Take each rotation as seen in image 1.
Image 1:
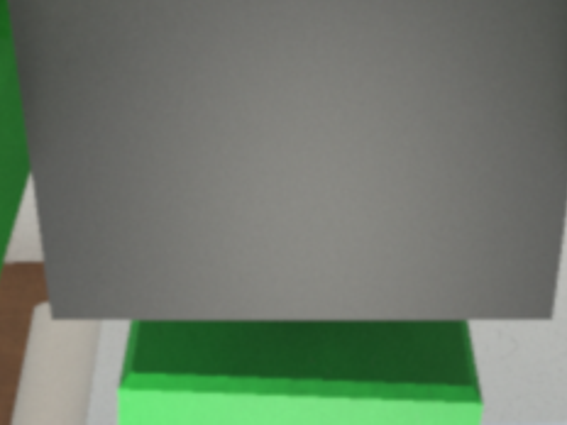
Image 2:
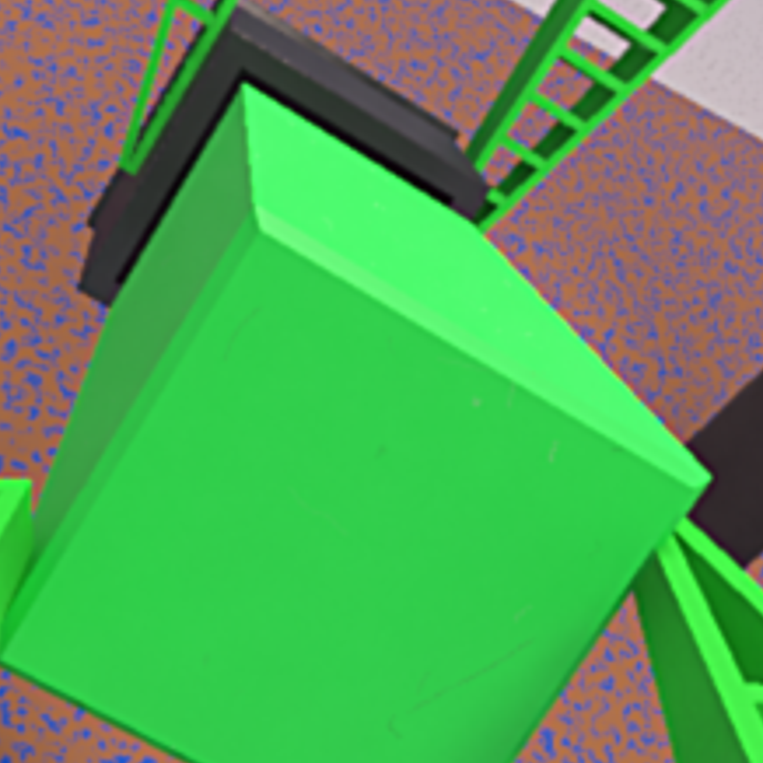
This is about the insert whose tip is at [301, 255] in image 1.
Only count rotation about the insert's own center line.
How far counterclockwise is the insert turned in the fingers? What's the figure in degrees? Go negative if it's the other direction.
+29
